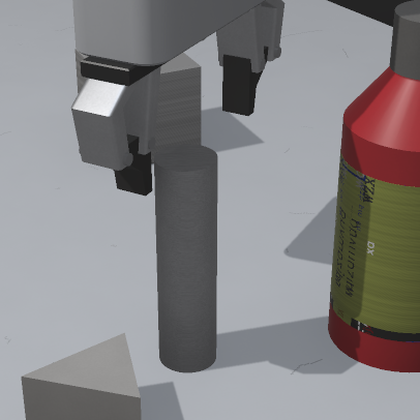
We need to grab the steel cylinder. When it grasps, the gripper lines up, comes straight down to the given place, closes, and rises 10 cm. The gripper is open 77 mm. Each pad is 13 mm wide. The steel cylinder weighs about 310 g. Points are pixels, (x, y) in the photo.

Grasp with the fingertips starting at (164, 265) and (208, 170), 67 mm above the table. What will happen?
It's held firmly, and lifts cleanly.
